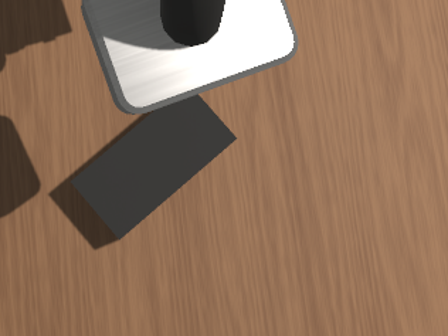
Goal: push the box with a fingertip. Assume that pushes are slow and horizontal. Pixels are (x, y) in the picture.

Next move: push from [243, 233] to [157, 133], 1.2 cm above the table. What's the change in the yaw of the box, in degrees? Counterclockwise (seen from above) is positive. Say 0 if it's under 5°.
43
